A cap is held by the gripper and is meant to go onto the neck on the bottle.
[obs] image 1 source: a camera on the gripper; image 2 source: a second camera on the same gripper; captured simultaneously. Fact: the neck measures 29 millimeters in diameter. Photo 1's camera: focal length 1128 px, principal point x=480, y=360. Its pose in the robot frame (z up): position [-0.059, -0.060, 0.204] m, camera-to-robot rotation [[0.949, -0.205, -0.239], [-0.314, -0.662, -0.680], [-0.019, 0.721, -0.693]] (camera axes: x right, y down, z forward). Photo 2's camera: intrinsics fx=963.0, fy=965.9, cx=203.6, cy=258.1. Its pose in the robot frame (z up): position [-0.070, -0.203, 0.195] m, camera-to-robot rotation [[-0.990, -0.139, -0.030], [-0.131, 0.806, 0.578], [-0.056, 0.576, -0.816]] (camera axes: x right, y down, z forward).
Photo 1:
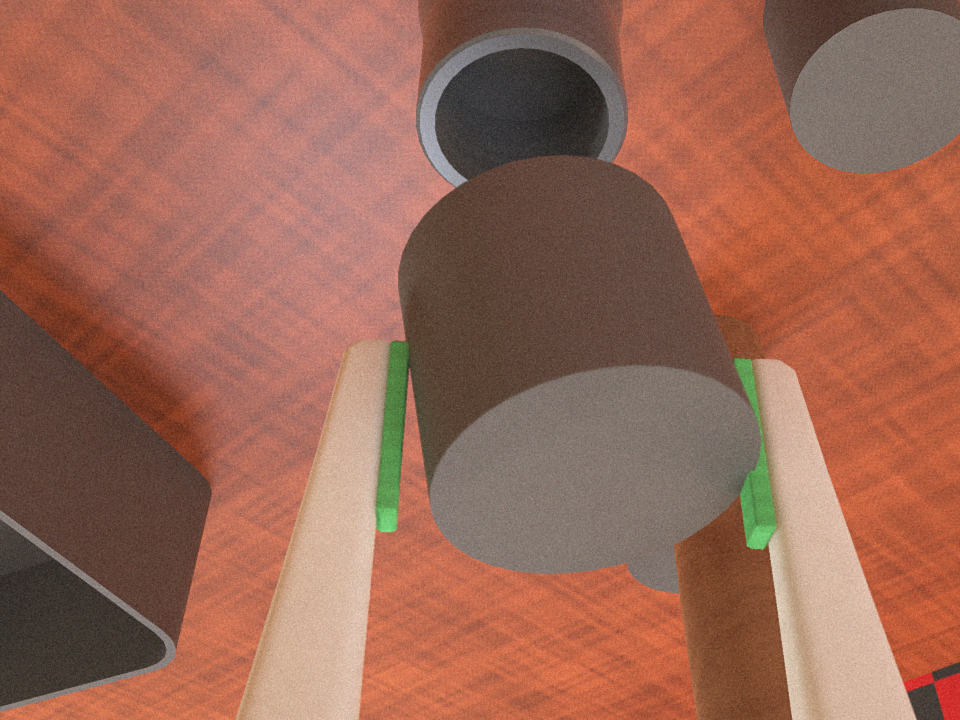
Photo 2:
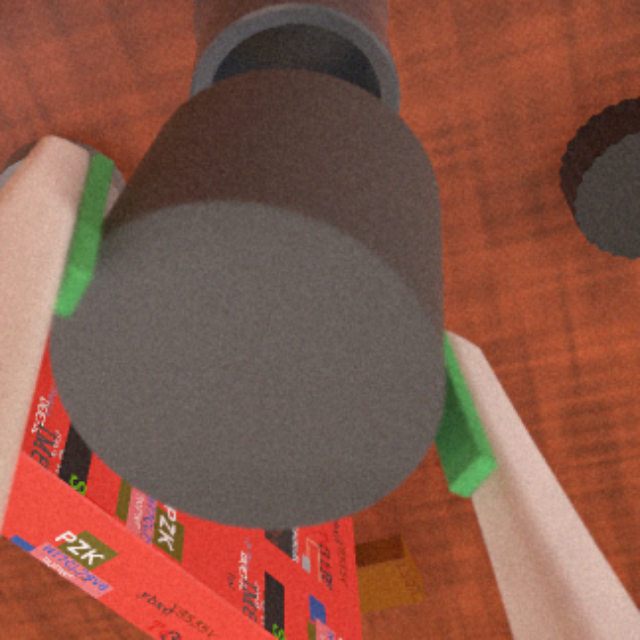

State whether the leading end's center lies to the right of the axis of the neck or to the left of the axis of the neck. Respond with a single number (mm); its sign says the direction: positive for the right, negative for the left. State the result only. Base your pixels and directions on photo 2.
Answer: -1
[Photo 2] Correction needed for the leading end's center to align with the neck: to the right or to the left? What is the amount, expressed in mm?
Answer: 1 mm right
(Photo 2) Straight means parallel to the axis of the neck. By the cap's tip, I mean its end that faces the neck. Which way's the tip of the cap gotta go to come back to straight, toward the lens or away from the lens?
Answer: Toward
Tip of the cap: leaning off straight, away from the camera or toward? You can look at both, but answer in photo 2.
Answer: Away
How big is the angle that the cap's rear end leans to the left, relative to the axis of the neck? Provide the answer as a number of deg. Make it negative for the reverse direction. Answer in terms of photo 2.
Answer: +8
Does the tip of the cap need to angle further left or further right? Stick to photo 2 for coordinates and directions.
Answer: Further left
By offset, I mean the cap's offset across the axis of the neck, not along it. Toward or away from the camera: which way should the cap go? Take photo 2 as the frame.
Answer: Away from the camera
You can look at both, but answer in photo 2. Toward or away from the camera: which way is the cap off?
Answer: Toward the camera
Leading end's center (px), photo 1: x=538, y=269
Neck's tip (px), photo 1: x=521, y=125
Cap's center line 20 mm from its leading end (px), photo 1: x=573, y=395
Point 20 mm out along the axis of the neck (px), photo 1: x=522, y=218
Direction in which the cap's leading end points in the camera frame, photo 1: [-0.15, -0.73, 0.67]
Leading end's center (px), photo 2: x=286, y=213
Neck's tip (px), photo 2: x=293, y=107
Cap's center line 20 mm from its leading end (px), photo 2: x=259, y=308
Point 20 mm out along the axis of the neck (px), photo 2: x=297, y=181
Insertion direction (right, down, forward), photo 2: [0.06, -0.58, 0.82]
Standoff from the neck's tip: 29 mm
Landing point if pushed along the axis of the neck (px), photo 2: x=283, y=98
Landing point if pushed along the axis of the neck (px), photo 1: x=535, y=128
